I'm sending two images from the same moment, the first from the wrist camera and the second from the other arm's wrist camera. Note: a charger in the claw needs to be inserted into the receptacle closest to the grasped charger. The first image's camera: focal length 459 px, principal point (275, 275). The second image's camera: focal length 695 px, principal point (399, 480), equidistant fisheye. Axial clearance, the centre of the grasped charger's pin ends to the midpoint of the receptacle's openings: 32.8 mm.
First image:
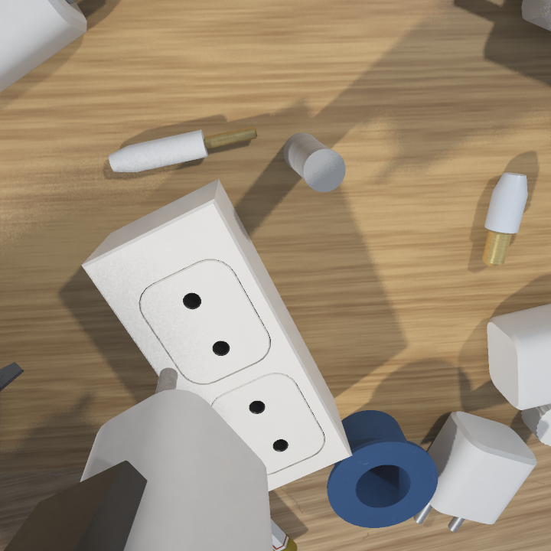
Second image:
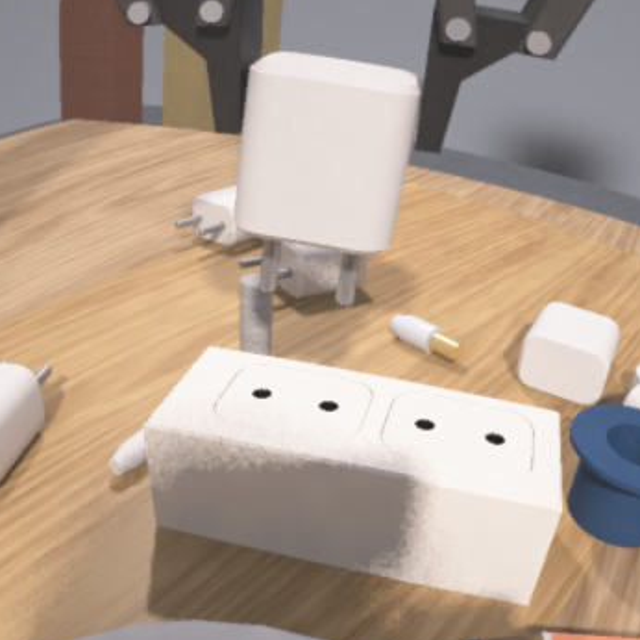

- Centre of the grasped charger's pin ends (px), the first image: (192, 398)
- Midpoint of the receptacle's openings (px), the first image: (206, 325)
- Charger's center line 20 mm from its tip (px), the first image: (184, 461)
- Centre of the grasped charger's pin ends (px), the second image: (305, 294)
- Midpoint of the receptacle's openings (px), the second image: (295, 399)
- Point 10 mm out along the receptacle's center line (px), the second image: (296, 367)
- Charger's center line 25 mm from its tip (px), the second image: (319, 198)
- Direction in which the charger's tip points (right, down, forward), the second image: [-0.19, 0.73, 0.65]
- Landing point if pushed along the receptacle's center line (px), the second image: (300, 407)
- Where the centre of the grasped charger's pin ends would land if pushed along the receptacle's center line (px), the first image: (201, 335)
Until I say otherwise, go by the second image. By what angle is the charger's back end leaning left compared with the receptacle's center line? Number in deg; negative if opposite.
-3.9
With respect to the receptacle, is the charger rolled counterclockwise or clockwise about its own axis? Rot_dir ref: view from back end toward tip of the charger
Counterclockwise
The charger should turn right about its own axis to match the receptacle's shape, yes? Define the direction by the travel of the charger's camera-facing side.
No
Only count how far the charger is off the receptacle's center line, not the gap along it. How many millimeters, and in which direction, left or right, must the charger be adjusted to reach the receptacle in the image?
1.4 mm, left
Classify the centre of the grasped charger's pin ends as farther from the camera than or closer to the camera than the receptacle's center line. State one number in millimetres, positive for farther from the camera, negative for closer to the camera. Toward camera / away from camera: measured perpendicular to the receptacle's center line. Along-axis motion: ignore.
-3.9
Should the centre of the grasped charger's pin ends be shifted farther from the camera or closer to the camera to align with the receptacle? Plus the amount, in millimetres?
3.9 mm farther
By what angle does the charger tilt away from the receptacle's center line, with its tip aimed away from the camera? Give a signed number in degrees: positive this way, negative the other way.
3.1
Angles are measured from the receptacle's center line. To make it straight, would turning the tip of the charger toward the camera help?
Yes
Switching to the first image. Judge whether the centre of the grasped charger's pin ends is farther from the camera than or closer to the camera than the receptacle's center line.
Farther
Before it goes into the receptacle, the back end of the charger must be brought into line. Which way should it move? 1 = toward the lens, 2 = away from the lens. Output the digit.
1
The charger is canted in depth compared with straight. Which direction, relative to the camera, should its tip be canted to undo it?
Away from the camera
